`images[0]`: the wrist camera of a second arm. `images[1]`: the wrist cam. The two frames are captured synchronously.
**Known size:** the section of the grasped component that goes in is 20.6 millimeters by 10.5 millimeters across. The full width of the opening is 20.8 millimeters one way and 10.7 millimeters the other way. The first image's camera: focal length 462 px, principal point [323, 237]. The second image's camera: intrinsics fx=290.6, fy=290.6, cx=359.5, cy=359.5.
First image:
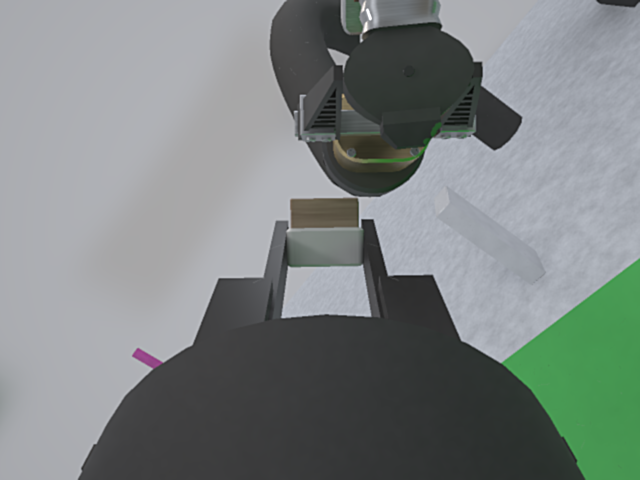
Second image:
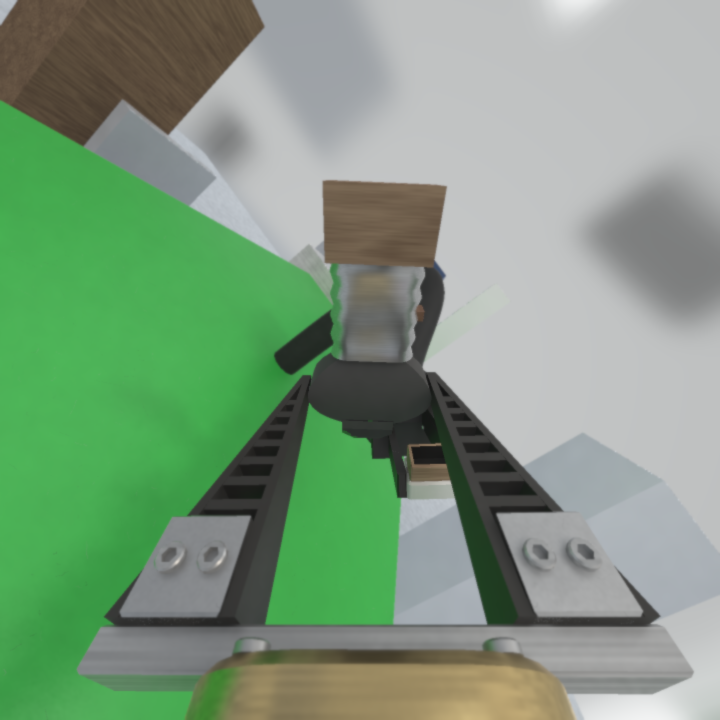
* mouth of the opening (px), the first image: [324, 199]
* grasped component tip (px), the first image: [411, 147]
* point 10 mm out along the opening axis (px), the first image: [323, 171]
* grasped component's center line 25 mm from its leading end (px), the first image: [405, 78]
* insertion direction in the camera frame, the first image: [0.02, 1.00, 0.02]
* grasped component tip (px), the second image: [366, 433]
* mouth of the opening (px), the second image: [434, 454]
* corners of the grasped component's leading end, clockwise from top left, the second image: [354, 428], [378, 429], [378, 438], [353, 437]
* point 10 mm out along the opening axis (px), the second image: [436, 440]
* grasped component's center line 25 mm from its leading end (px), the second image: [369, 388]
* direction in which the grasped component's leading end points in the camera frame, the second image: [-0.04, 0.84, 0.54]
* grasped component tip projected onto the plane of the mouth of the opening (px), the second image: [367, 461]
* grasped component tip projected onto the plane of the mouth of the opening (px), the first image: [411, 198]
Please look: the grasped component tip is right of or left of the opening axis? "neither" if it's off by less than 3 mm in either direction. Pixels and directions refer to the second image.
left
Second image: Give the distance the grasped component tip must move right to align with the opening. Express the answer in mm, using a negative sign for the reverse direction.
+31
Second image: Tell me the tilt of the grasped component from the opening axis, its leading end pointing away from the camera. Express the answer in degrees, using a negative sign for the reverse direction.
-1
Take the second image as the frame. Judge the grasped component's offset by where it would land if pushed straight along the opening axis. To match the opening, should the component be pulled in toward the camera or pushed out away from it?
Pushed out
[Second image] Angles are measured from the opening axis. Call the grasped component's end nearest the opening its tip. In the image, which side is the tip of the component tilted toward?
Left
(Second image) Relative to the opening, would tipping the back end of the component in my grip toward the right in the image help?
No
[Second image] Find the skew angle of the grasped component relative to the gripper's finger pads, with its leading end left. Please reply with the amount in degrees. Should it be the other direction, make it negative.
+4
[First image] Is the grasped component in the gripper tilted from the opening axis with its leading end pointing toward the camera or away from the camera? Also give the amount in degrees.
0°
